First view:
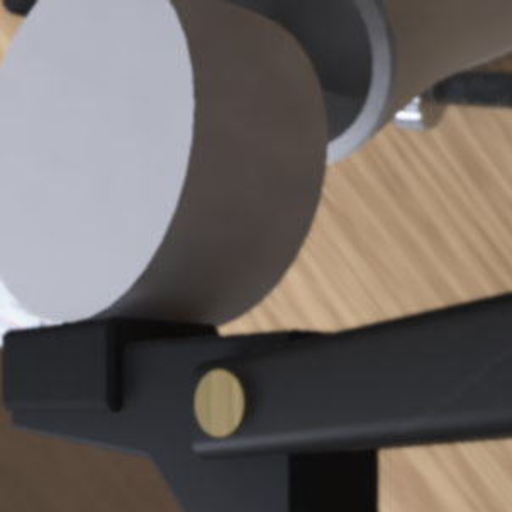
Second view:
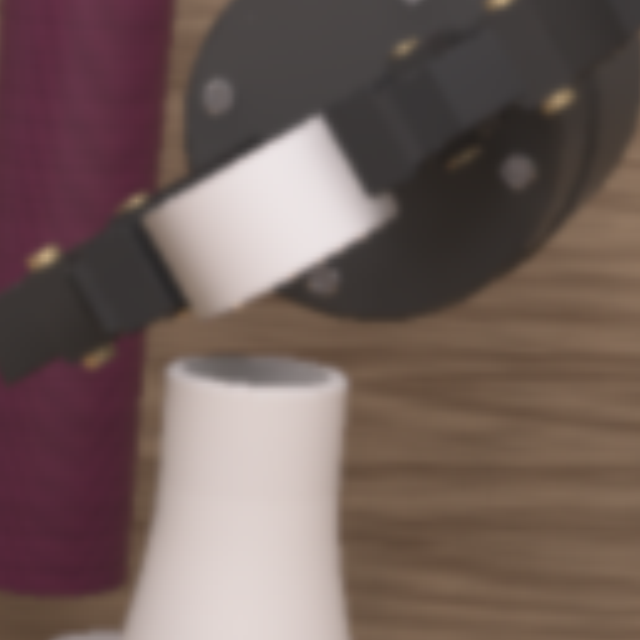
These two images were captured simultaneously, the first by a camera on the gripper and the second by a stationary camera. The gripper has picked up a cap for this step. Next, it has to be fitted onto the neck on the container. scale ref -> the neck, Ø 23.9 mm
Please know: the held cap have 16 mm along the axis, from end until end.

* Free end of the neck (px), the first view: [282, 58]
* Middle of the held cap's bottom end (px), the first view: [202, 175]
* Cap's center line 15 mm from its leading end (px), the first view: [78, 149]
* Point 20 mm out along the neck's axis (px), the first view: [164, 142]
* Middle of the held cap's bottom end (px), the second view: [300, 266]
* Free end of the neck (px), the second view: [257, 372]
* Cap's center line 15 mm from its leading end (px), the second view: [244, 167]
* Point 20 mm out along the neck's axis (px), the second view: [268, 223]
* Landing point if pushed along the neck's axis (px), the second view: [292, 379]
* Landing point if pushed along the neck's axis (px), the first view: [284, 112]
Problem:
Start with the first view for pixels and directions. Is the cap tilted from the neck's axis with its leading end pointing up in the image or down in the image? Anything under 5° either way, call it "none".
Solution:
Down
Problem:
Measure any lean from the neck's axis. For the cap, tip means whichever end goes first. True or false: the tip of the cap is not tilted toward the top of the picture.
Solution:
True
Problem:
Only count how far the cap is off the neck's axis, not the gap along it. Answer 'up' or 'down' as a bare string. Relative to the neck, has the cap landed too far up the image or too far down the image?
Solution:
down
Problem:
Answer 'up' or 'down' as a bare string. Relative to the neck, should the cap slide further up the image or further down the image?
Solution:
up
